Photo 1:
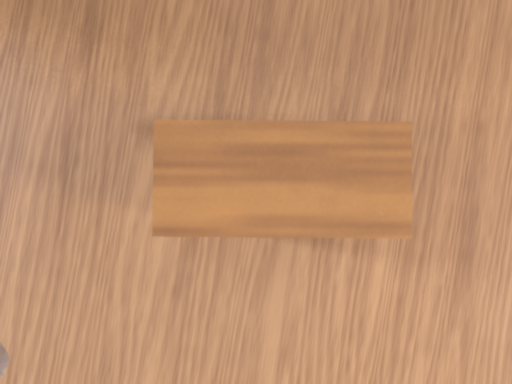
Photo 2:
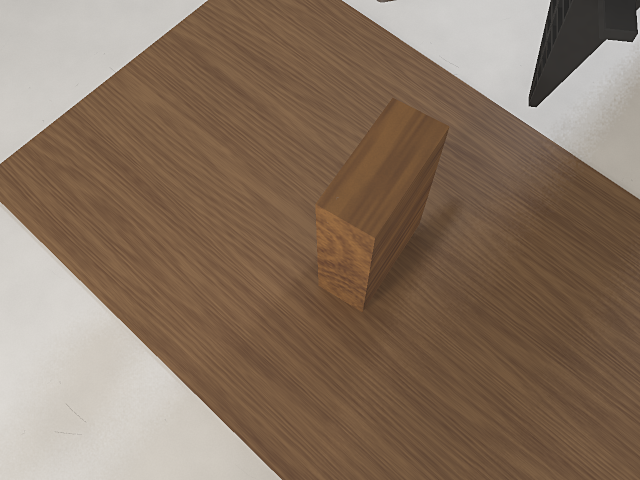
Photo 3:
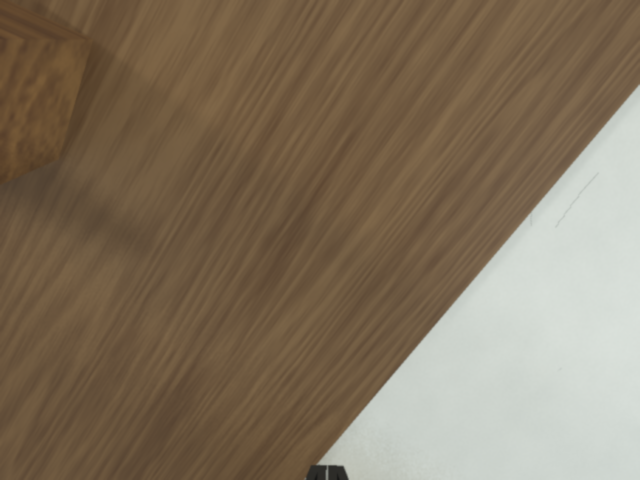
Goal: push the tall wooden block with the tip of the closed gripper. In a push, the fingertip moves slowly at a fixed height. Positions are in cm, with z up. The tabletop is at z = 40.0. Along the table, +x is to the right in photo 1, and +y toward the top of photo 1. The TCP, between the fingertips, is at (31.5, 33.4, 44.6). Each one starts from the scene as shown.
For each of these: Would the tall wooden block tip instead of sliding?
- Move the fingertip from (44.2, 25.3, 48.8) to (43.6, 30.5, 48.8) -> Yes.
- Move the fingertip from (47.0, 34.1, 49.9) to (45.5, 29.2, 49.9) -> Yes.
